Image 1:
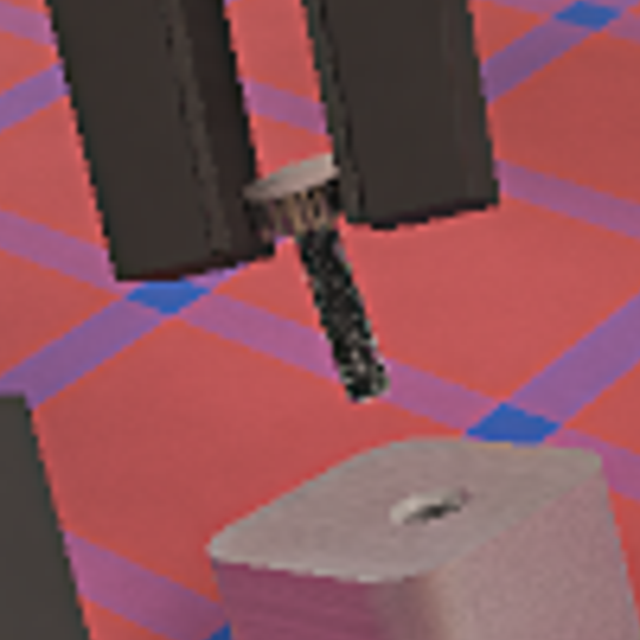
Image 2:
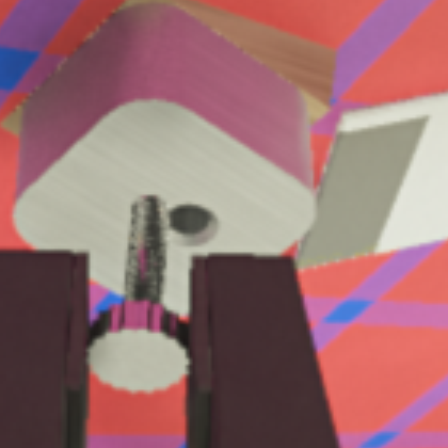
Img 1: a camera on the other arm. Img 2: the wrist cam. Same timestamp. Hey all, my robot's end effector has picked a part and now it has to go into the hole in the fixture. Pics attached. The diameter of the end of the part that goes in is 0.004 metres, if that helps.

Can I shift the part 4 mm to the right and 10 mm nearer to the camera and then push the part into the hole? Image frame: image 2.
Not yet. That move goes the wrong way. Swing the part's rear end 3° to the right and 3° nearer to the camera, pivoting on its tip. Shift the part 4 mm to the right and 10 mm further from the camera. Then push it straight in.

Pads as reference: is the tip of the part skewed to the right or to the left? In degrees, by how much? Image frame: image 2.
right, 3°
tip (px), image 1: x=369, y=392
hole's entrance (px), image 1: x=429, y=505
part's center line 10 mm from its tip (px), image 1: x=332, y=283
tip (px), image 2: x=150, y=207
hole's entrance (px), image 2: x=188, y=225
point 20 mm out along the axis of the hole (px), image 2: x=190, y=367
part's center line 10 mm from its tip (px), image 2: x=144, y=283
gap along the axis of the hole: 7 mm
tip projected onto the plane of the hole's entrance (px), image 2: x=151, y=158
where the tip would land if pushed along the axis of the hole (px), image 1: x=390, y=472

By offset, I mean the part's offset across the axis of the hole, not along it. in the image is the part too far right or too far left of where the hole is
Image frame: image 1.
too far left

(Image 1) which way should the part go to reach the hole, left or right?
right
